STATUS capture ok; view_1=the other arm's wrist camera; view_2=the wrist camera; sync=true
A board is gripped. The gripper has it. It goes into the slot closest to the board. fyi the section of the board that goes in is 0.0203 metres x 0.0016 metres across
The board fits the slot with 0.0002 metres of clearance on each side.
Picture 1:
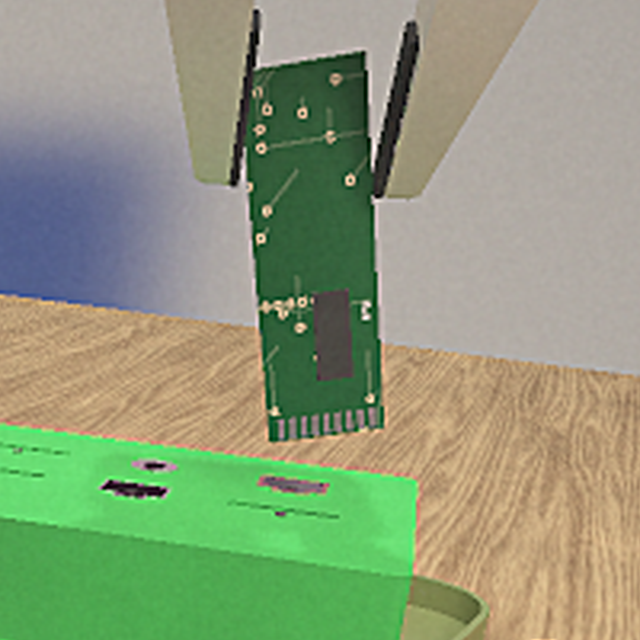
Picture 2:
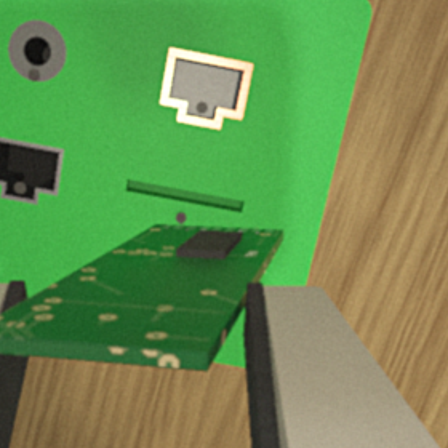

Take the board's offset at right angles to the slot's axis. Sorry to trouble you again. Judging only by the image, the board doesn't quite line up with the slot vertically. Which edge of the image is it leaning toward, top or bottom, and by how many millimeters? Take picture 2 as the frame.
Bottom, 3.4 mm
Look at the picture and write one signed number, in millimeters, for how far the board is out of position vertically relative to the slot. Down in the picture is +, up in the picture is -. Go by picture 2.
+3.4 mm
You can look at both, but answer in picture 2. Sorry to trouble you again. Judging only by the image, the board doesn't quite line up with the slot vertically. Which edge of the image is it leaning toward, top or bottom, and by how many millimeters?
Bottom, 3.4 mm
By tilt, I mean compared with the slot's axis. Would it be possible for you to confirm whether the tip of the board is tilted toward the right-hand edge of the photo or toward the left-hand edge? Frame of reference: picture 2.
It is tilted toward the right-hand edge.
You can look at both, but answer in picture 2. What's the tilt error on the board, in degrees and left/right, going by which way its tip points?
13° right
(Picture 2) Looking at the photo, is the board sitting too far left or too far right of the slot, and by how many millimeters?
Too far right, 5.3 mm
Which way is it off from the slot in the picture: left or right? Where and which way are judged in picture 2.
Right
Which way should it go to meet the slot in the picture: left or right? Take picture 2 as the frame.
Left
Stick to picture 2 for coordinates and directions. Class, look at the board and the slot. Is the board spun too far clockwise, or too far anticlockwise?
anticlockwise
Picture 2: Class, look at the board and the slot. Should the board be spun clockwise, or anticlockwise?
clockwise
